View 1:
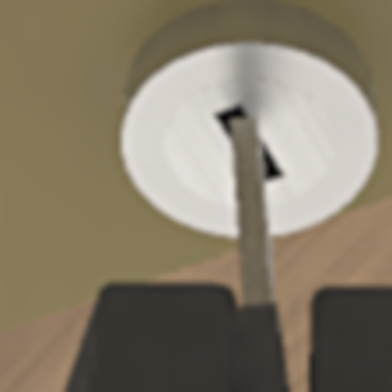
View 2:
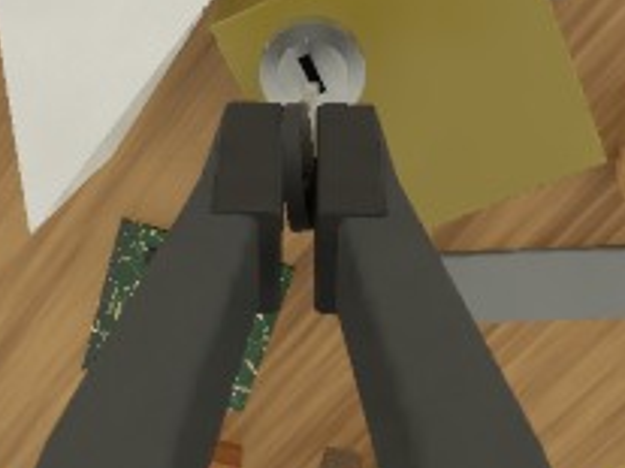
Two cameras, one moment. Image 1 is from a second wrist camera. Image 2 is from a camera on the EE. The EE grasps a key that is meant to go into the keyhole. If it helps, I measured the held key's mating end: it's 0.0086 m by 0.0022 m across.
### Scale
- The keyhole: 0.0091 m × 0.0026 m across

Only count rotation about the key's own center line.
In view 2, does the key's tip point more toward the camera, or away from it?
away

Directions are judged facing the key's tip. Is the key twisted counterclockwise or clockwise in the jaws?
clockwise

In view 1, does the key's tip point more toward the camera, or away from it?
away

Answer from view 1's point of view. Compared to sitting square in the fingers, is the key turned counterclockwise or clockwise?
counterclockwise

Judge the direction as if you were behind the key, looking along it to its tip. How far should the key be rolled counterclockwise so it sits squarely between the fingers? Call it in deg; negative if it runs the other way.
-6

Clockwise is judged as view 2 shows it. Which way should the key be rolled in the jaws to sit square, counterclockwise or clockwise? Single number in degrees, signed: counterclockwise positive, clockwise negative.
-6
